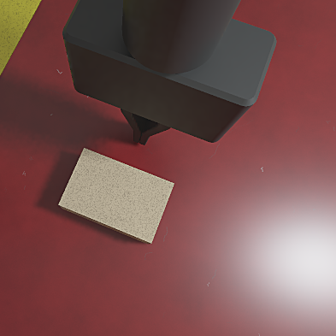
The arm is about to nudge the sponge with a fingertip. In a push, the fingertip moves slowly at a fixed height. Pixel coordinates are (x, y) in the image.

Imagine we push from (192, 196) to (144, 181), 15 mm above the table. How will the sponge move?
It slides, and turns counterclockwise by about 10° (seen from above).

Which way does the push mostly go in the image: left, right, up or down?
left
